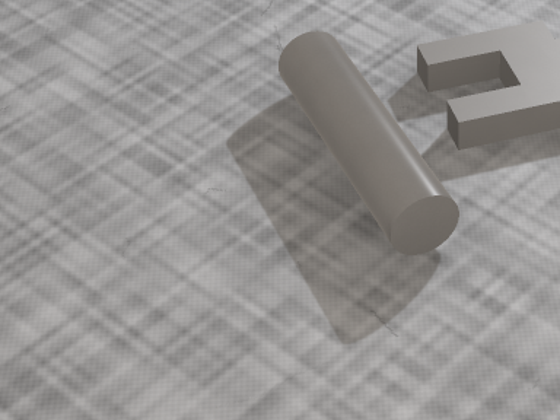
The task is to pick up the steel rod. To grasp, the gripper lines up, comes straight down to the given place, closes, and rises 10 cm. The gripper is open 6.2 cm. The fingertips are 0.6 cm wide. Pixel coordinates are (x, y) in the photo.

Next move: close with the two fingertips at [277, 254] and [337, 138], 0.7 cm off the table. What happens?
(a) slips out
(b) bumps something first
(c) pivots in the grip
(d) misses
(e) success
b
